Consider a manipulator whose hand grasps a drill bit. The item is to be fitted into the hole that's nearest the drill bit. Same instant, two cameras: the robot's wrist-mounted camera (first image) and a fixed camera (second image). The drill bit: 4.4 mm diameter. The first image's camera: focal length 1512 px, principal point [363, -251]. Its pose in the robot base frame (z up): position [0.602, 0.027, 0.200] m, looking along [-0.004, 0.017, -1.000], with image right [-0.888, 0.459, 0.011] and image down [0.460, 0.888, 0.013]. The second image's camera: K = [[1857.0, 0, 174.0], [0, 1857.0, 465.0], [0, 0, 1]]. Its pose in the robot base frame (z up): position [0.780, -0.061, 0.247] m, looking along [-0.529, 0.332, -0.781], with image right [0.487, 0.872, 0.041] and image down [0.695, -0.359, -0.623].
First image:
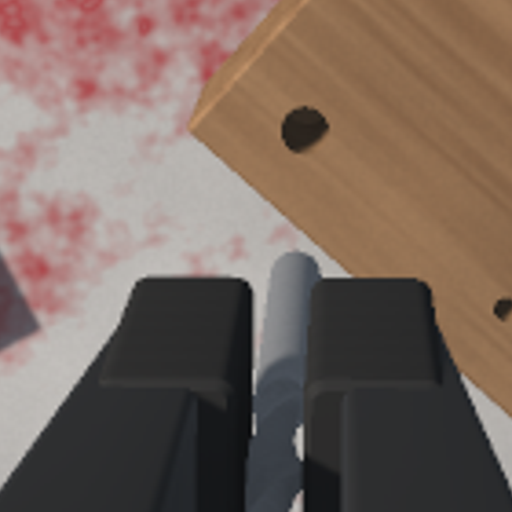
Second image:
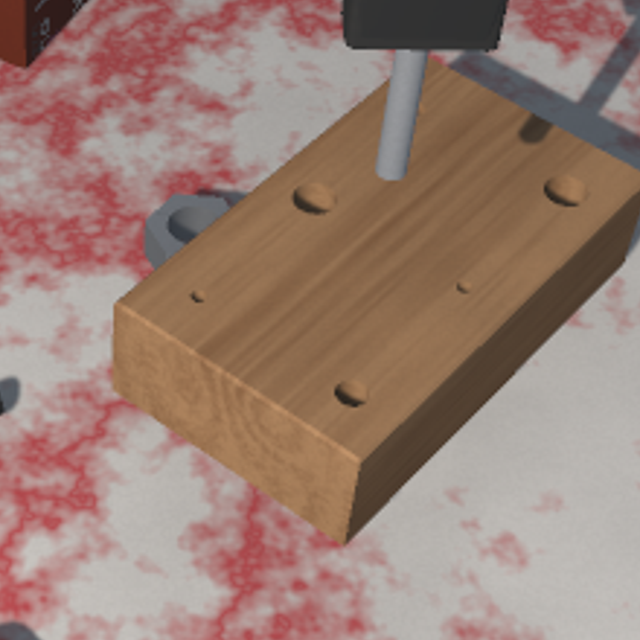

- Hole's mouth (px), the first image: [304, 130]
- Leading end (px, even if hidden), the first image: [295, 274]
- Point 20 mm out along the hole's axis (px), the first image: [299, 181]
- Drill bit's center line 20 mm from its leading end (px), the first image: [286, 372]
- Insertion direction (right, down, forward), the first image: [-0.01, -0.01, 1.00]
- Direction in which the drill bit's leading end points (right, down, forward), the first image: [-0.01, -0.01, 1.00]
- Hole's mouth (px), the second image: [352, 393]
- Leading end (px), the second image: [390, 172]
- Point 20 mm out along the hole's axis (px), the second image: [367, 307]
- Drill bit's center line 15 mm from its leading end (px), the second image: [405, 89]
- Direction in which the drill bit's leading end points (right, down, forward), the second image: [-0.04, 0.62, 0.78]
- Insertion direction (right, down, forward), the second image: [-0.04, 0.62, 0.78]
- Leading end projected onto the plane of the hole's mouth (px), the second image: [352, 390]
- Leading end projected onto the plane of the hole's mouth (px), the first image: [309, 130]
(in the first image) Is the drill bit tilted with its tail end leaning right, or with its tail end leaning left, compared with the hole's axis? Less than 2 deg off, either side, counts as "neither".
neither
